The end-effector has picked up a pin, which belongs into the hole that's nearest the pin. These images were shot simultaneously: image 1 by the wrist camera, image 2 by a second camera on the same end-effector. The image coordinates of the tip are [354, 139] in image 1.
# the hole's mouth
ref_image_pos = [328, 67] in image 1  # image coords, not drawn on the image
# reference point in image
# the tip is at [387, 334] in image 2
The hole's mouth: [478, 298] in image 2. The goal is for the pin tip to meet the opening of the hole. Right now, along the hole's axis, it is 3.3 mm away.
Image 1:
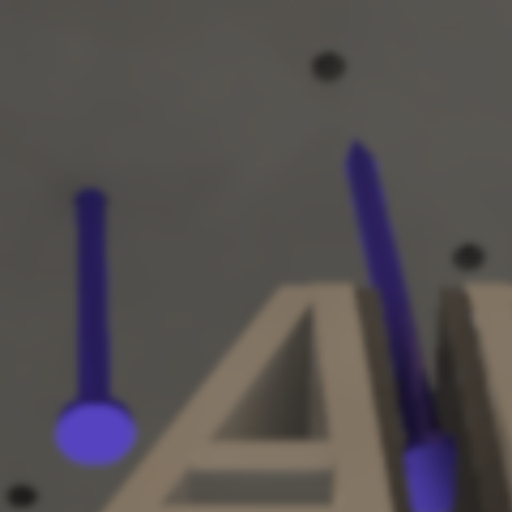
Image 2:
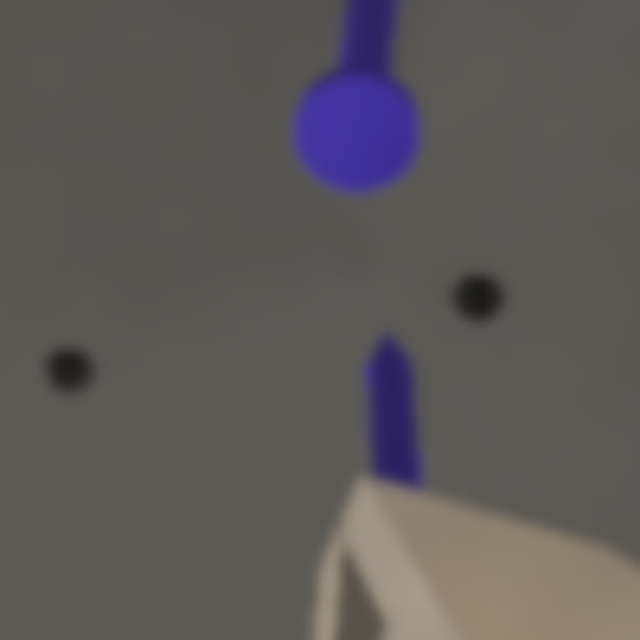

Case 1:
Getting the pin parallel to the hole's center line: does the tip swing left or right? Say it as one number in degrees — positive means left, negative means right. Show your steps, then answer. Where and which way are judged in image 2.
Tip at [387, 334]
10 mm back along its center line: [395, 454]
If it were straight, that would be at [377, 448]
The difference has a component of 18.4 px right
At about 24.87 px/mm, that's 18.4 / 24.87 = 0.7 mm
Its rear end leans asin(0.7 / 10) = 4° that way, so its tip points left
So: -4

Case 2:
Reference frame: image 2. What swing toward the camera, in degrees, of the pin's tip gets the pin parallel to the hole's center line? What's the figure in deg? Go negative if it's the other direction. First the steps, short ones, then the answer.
If it were straight, the pin would be seen about 27° from end-on
It's seen about 29° from end-on
Its rear end leans 29 - 27 = 2° away from the camera, so its tip points toward the camera
So: -2
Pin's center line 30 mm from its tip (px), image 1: [418, 416]
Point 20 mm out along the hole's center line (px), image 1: [363, 250]
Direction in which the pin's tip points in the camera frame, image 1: [-0.04, -0.43, 0.90]
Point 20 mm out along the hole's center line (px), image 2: [469, 531]
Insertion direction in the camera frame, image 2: [0.12, -0.40, 0.91]
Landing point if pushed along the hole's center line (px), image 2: [390, 299]
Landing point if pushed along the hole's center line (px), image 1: [349, 112]

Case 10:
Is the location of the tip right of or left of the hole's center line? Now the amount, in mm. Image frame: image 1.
Right, 0.8 mm

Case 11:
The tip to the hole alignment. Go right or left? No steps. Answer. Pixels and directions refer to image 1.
Left

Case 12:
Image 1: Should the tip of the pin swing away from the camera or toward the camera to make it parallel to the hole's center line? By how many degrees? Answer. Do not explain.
Toward, 4 degrees
